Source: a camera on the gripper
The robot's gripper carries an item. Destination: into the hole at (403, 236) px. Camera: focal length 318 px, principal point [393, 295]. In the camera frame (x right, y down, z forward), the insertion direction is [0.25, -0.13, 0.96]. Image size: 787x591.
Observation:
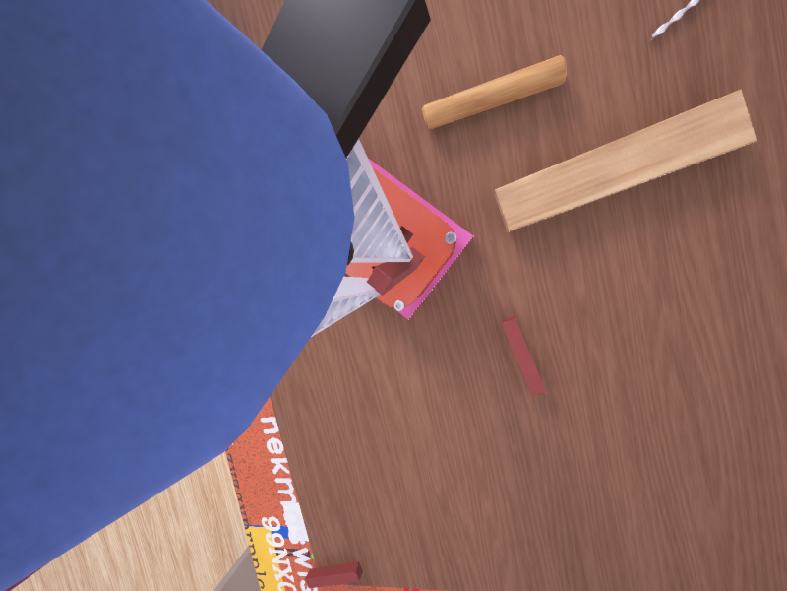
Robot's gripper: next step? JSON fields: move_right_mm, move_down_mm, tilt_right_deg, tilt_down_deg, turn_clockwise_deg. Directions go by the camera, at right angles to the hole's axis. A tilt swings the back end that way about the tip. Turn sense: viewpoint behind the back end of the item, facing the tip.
{"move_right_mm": -9.6, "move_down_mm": -12.2, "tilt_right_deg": 6, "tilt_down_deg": -10, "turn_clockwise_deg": 0}
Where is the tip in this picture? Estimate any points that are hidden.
[414, 258]
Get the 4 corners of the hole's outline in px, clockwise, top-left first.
[401, 225], [413, 234], [404, 247], [392, 237]
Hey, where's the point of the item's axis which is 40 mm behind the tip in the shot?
[386, 276]
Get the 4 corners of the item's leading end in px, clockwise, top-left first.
[412, 247], [424, 256], [416, 267], [405, 259]
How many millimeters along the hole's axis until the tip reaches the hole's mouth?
Can't tell exactly when looking along the axis: about 1 to 21 mm. A side view would settle it.
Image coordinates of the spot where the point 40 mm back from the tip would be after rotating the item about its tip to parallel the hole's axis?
[396, 259]
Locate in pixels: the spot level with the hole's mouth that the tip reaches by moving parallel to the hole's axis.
[419, 257]
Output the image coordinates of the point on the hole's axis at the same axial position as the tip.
[397, 234]
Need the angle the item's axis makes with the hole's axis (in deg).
11.7°
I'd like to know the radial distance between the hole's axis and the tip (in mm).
15 mm
